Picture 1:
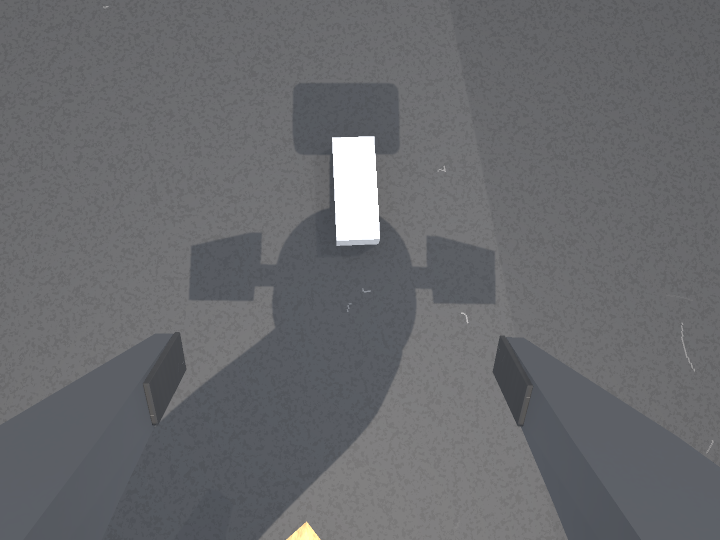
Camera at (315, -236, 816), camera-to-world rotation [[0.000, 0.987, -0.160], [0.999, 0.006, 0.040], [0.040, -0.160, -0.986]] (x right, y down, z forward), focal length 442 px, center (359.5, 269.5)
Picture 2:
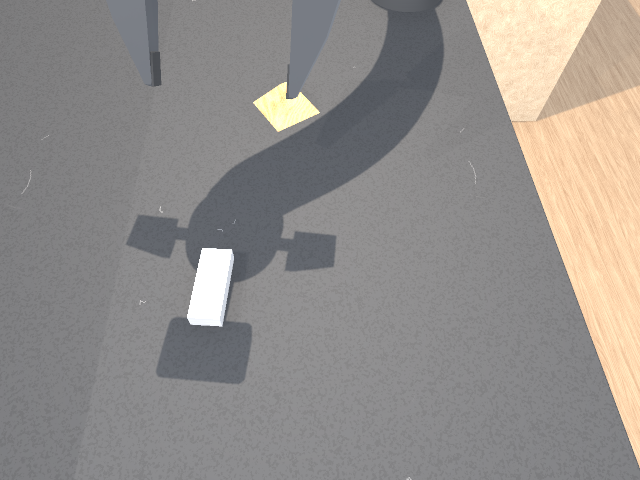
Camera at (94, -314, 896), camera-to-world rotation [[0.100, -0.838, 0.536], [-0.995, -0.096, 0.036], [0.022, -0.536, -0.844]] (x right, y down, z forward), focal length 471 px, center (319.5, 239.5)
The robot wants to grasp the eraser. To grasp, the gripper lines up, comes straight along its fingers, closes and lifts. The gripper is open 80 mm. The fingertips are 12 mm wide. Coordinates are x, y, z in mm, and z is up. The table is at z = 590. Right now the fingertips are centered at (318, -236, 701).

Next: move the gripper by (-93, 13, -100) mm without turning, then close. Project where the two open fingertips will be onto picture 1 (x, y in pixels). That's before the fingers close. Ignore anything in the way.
(290, 161) and (445, 164)

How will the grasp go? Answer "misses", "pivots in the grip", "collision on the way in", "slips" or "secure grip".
secure grip

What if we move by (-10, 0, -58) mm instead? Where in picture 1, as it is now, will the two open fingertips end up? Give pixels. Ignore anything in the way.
(238, 320) and (443, 323)

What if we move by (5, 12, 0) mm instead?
(230, 371) and (542, 373)
